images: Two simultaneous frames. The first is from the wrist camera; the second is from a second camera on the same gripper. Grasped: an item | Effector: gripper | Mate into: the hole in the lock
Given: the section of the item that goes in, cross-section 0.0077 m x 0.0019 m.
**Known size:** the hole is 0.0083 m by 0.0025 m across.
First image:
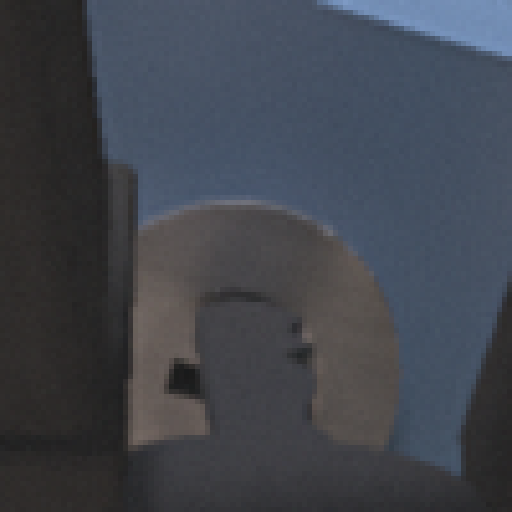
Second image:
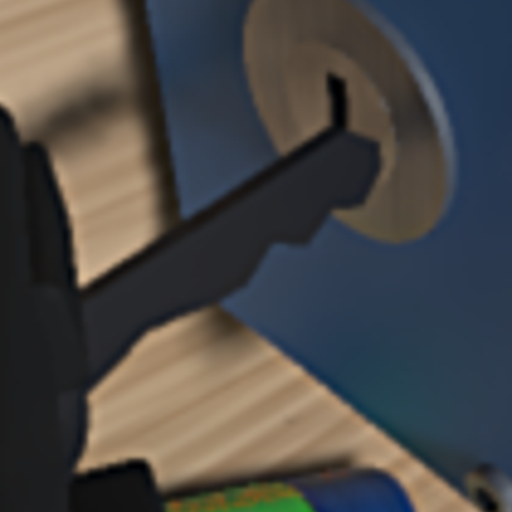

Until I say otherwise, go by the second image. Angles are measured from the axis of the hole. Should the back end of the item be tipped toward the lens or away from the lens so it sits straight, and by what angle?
Away from the lens, 2°
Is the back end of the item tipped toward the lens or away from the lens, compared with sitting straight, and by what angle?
Toward the lens, 2°
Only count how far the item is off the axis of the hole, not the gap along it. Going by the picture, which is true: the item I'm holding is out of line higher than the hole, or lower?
lower
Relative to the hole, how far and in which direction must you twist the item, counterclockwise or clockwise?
Twist it 10° clockwise.
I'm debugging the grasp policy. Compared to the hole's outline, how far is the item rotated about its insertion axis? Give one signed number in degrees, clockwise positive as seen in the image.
-10°
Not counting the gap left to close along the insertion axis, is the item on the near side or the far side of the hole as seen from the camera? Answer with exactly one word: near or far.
near
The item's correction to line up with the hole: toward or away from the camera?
Away
